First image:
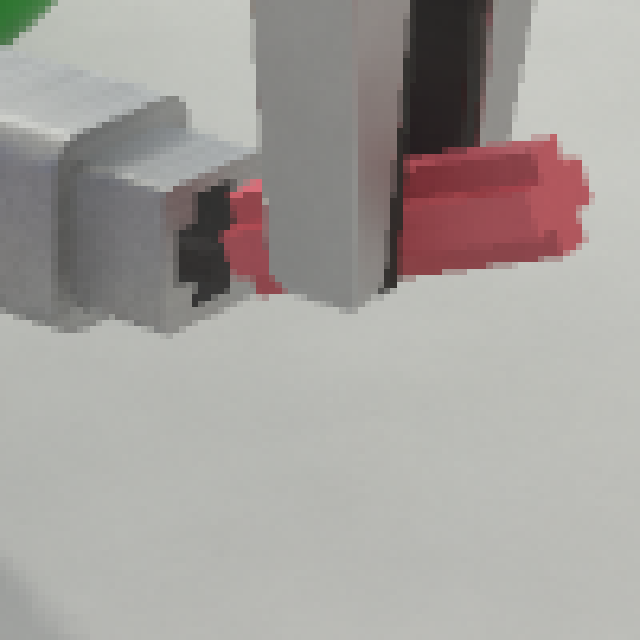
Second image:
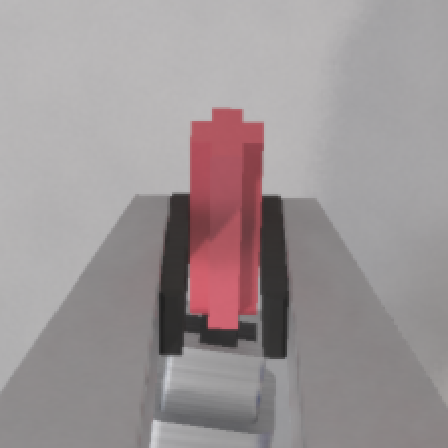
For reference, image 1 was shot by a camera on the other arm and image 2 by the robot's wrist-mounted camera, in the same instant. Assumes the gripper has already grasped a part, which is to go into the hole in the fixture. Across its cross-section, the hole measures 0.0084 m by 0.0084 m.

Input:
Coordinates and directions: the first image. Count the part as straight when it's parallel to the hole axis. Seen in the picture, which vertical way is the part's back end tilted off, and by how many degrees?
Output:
Up, 20°
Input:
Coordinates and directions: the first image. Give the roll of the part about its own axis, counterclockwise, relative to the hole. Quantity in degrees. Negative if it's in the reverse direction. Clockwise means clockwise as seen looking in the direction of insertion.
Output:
3
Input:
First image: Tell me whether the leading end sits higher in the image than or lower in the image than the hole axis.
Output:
higher
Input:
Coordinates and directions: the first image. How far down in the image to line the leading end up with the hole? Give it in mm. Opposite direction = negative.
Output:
1.1
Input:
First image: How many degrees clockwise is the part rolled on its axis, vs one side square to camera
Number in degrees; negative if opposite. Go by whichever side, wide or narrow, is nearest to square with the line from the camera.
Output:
-15
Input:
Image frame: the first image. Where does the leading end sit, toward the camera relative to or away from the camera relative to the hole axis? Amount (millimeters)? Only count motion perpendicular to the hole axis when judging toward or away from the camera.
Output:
0.6 mm toward
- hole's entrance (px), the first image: x=213, y=242
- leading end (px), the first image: x=255, y=238
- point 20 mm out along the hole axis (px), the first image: x=449, y=316
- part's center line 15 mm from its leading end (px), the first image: x=437, y=213
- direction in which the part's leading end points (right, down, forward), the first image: [-0.79, 0.14, 0.60]
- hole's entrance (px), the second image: x=219, y=327
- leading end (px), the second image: x=223, y=303
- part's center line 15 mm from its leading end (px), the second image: x=225, y=202
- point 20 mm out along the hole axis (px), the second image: x=243, y=161
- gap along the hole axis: 3.7 mm
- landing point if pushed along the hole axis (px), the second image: x=219, y=333
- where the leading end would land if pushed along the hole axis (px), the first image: x=213, y=225
